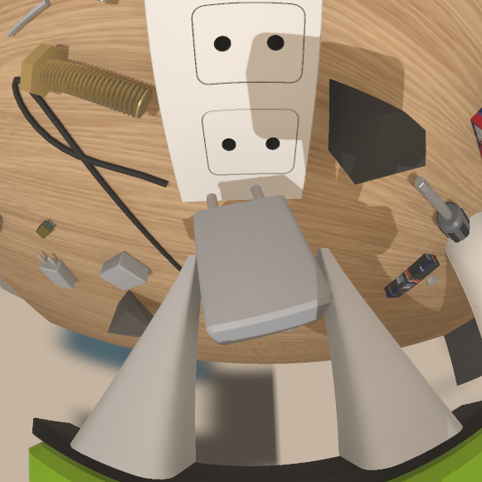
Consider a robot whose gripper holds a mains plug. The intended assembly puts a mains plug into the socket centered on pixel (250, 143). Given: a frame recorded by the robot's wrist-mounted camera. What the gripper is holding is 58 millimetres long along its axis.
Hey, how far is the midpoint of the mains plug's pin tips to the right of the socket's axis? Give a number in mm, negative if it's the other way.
-6.9
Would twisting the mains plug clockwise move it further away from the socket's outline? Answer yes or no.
No
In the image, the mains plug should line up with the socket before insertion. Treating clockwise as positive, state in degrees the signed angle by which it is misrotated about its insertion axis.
-2.1°
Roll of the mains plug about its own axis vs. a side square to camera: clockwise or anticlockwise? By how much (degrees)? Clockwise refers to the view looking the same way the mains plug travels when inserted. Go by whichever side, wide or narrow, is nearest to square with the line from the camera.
6.3° clockwise
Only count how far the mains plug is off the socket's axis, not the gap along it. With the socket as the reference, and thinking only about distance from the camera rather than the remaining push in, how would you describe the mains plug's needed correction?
Closer to the camera
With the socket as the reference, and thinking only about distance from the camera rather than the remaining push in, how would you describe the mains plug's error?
Further from the camera than the target
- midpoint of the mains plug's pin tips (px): (233, 192)
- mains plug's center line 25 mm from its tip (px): (246, 236)
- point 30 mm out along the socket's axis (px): (252, 184)
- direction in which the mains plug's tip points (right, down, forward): [-0.23, -0.70, 0.68]
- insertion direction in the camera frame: [-0.02, -0.71, 0.70]
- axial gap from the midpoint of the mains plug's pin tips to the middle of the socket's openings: 14.3 mm
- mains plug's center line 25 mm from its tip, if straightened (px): (230, 237)
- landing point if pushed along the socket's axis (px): (234, 173)
